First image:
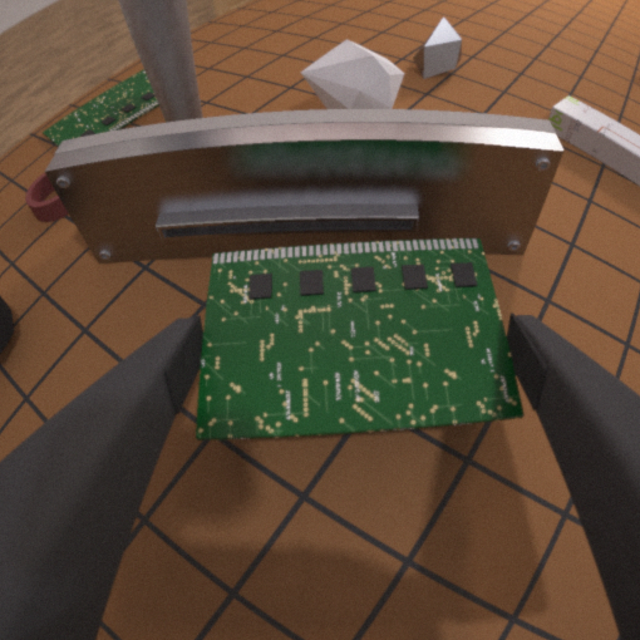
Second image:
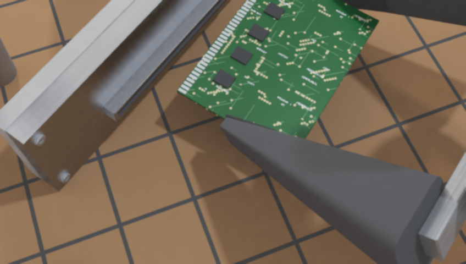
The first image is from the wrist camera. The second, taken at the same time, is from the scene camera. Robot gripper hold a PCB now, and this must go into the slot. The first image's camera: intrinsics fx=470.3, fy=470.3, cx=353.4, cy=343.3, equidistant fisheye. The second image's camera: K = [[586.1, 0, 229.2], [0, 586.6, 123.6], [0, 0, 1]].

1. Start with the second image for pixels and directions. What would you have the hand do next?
Swing the PCB's back end 2° down in the image and 4° closer to the camera, pivoting on its leading end. Shift the PCB 19.8 mm down in the image and 6.1 mm closer to the camera. Then push it straight in.
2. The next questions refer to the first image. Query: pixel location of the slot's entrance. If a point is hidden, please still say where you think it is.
[282, 226]
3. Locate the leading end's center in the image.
[347, 244]
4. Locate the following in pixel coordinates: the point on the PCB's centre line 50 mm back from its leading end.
[360, 408]
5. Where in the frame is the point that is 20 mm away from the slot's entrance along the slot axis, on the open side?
[276, 276]
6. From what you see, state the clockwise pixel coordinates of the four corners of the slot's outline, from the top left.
[161, 229], [413, 221], [412, 229], [164, 237]
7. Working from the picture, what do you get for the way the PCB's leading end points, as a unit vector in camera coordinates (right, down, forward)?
[-0.07, -0.88, 0.47]
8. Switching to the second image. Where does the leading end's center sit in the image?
[227, 25]
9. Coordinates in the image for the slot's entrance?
[178, 48]
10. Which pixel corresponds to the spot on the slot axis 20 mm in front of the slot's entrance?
[214, 71]
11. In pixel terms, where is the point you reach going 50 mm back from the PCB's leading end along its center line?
[326, 79]
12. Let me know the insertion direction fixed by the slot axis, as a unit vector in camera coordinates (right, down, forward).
[-0.81, -0.52, 0.26]
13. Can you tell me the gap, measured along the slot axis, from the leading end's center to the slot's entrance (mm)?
11.9 mm
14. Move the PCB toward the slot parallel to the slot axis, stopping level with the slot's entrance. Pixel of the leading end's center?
[205, 13]
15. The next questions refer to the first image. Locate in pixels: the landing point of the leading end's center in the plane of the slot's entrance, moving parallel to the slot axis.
[347, 216]
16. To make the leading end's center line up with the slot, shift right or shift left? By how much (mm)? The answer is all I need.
Left, 19.7 mm
